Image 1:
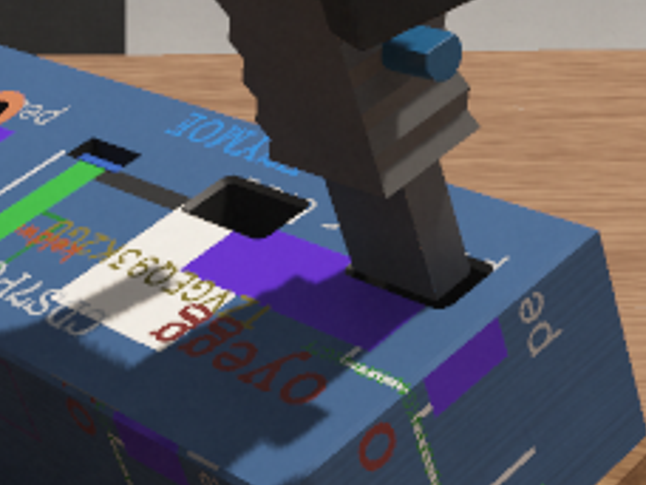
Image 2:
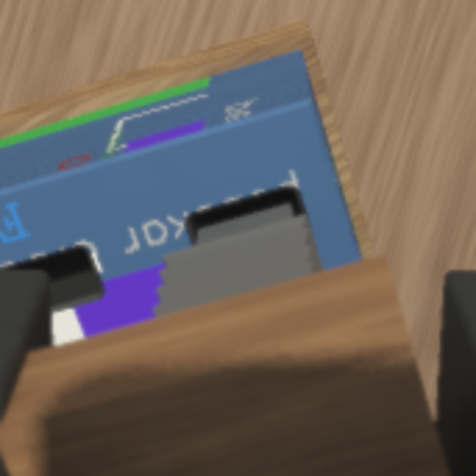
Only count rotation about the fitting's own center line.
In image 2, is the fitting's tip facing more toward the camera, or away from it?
away

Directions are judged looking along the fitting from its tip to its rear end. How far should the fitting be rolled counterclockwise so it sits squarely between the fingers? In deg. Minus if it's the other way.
17

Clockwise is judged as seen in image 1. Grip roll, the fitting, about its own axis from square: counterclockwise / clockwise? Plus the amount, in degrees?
counterclockwise, 17 deg

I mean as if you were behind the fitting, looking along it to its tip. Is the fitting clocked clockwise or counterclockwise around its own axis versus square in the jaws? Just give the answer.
counterclockwise
